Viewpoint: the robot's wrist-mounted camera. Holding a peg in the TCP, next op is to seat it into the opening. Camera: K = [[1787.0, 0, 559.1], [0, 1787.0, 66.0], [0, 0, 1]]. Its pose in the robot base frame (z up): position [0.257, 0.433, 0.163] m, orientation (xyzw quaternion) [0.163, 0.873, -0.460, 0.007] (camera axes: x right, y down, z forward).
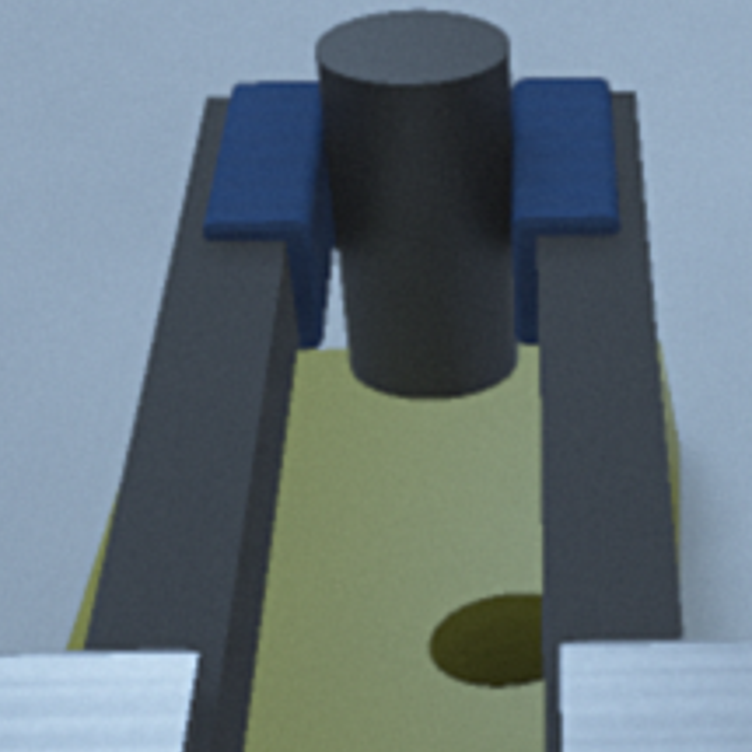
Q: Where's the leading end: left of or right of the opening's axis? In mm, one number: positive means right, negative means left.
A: 0
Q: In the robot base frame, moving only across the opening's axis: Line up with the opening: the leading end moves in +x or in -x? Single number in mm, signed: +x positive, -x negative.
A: 0
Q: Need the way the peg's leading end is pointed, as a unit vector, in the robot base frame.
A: [0.14, -0.07, -0.99]
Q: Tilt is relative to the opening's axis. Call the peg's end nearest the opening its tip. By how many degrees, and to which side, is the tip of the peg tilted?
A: 8° to the left
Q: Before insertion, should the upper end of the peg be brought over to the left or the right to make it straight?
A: left
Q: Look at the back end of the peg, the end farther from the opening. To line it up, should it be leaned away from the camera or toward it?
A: Away
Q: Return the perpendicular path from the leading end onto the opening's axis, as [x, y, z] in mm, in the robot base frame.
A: [0.4, -0.8, 0.0]
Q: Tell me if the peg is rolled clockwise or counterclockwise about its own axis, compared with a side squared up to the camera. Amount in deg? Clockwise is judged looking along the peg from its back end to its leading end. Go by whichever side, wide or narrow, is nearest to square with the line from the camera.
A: 5 deg clockwise
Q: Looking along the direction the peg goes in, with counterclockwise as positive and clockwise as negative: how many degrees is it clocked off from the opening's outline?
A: 4°
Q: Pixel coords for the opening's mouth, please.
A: (509,639)
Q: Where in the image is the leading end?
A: (434,360)
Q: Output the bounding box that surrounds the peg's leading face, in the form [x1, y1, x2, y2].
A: [349, 321, 517, 400]
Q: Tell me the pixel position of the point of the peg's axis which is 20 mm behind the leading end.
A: (422,185)
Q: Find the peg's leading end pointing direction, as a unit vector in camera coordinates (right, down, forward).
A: [0.00, 0.80, 0.61]
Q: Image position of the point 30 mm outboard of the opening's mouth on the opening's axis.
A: (450,433)
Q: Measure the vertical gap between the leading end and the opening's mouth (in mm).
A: 40
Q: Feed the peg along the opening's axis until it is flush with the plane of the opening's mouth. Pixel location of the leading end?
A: (515,644)
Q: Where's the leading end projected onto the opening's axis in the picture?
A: (427,355)
